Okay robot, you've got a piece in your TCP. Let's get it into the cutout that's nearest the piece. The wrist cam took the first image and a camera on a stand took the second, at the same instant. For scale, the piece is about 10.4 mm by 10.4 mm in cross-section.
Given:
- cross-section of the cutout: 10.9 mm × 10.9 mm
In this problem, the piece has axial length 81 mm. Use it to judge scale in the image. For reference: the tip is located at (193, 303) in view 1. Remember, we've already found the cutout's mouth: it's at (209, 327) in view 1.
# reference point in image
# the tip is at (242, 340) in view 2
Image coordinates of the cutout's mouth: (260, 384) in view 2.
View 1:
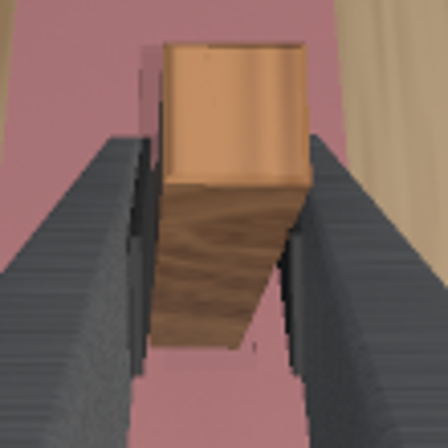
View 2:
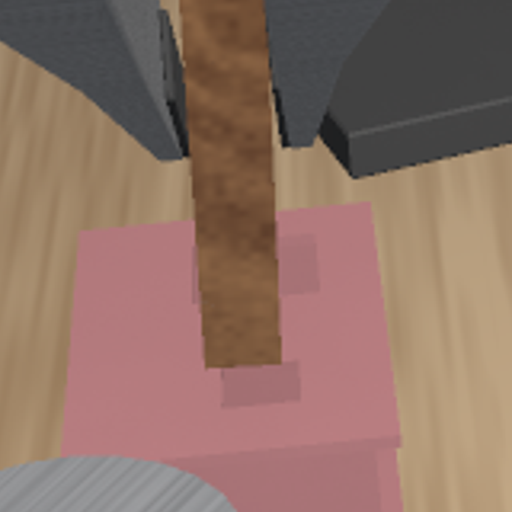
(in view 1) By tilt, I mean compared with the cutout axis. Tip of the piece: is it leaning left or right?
Left.
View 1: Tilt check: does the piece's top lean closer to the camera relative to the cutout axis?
yes
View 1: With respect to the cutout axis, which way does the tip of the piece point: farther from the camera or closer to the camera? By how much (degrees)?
farther, 19°
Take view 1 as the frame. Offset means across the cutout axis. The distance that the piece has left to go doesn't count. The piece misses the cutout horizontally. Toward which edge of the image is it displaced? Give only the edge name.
left
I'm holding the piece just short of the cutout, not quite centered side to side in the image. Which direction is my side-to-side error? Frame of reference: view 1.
Leftward.
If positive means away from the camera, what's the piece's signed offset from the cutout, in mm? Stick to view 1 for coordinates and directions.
-0.9 mm
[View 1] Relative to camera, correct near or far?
Far
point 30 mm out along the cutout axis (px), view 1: (206, 191)
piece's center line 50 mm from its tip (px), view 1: (215, 206)
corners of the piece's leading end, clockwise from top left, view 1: (154, 262), (232, 263), (233, 344), (153, 343)
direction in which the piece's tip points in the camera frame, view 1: [-0.02, 0.43, 0.90]
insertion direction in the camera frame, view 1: [0.03, 0.70, 0.71]
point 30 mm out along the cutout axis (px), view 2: (238, 189)
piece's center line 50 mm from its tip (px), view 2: (227, 73)
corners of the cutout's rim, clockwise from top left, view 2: (221, 368), (298, 360), (301, 400), (222, 408)
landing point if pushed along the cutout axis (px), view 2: (247, 389)
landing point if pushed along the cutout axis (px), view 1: (194, 335)
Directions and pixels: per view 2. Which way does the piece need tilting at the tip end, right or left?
Right
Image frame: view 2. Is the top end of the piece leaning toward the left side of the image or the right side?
Right side
